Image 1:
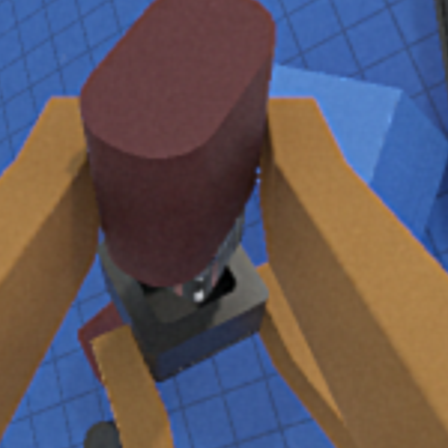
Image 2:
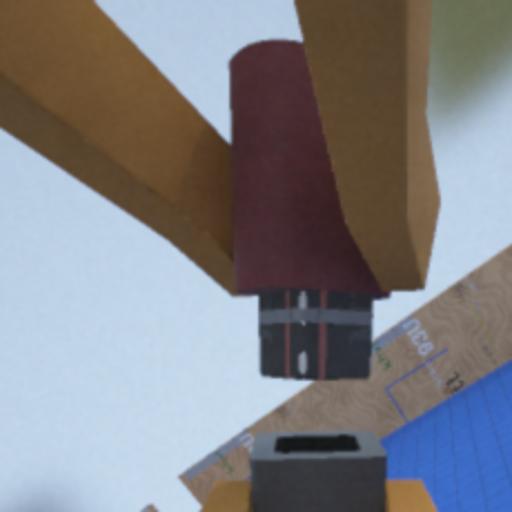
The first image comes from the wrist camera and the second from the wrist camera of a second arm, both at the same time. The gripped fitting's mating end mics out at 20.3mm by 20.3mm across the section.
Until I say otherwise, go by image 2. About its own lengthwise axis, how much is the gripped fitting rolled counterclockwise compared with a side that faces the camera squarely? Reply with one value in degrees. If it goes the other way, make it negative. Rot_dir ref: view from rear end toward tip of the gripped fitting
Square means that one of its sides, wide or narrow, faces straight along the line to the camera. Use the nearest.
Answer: 34
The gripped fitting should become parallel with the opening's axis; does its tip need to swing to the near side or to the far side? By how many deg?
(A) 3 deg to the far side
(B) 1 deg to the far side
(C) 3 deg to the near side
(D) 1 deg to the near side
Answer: A
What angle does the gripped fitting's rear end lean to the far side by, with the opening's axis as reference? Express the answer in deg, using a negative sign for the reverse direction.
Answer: 3
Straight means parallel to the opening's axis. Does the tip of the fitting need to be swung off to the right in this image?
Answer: Yes.
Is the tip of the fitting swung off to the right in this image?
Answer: No.
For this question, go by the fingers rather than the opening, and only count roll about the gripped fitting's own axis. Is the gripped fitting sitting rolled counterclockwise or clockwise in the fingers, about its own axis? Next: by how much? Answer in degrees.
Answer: 30 deg clockwise
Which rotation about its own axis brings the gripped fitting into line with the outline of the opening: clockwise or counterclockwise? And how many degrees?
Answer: 32 deg clockwise
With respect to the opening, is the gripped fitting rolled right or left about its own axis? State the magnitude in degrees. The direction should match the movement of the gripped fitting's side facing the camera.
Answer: 32 deg right
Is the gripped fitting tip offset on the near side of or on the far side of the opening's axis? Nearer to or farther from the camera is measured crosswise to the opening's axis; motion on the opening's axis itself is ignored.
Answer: Near side
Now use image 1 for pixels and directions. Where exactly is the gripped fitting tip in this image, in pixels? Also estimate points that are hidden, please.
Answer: (183, 248)
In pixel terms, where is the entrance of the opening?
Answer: (181, 270)
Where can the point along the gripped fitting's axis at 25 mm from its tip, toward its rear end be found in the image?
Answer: (182, 184)
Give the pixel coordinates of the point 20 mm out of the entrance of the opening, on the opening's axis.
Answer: (180, 232)
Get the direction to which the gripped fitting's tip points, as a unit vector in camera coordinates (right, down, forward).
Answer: [-0.01, 0.56, 0.83]
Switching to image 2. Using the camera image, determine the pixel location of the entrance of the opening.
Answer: (316, 443)
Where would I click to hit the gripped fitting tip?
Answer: (314, 378)
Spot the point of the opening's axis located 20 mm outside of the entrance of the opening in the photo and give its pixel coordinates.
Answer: (314, 358)
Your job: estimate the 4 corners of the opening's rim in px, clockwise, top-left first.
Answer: (276, 436), (354, 434), (362, 451), (273, 453)
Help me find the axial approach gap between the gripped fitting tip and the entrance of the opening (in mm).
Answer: 15.8
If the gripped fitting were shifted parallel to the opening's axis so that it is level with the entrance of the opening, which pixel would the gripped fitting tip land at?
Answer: (315, 445)
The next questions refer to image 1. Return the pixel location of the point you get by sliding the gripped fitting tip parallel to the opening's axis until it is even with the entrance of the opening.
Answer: (183, 277)
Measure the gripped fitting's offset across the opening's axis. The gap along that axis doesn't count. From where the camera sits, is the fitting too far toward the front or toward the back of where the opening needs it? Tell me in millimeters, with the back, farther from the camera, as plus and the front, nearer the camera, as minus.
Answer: -1.8 mm
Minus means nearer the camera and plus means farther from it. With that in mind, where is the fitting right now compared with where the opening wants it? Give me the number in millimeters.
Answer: -1.8 mm
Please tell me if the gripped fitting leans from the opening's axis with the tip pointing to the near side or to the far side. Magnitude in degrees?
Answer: 4 deg to the near side
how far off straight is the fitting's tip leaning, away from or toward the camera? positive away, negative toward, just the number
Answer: -4°
